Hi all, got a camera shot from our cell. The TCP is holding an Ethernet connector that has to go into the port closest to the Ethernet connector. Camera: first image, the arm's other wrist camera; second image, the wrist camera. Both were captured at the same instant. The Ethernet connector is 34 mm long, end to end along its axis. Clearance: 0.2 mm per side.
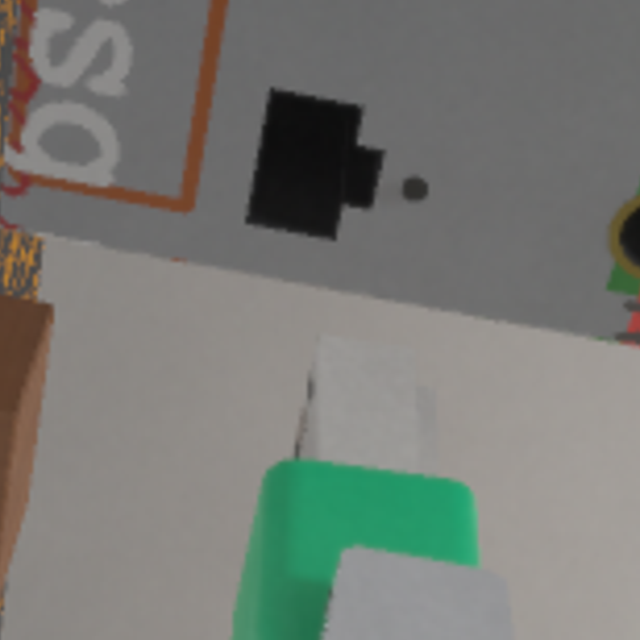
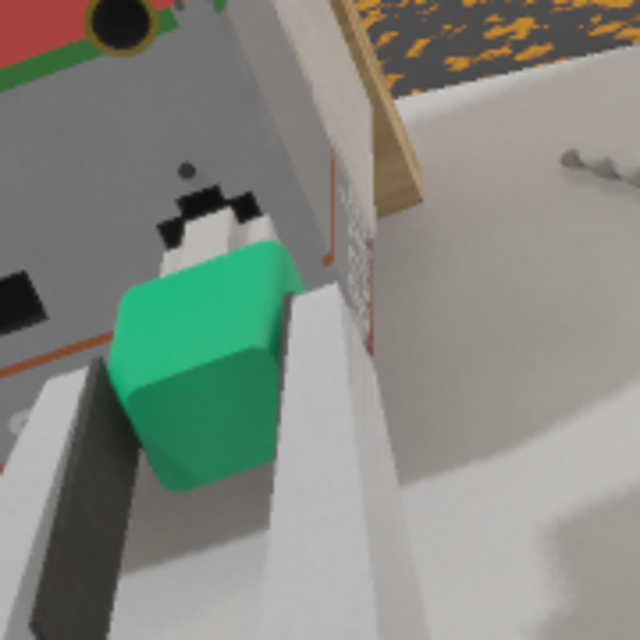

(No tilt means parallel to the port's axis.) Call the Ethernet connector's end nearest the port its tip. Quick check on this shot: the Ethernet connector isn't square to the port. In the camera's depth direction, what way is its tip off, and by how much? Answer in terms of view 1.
Toward the camera, 3°
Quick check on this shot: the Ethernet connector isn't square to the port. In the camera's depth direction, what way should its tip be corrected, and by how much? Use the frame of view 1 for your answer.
Away from the camera, 3°
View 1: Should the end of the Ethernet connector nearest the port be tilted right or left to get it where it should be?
right
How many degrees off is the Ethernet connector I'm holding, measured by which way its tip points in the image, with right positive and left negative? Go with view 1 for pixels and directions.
-3°
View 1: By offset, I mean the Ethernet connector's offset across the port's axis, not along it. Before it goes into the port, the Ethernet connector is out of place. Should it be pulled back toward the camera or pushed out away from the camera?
Pulled back
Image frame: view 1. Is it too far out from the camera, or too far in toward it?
Too far out from the camera, 6 mm.
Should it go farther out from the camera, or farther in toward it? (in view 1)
Farther in toward the camera, 6 mm.
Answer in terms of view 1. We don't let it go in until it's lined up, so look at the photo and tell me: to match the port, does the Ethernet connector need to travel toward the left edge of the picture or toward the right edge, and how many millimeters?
Toward the left edge, 5 mm
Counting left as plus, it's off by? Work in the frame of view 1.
-5 mm
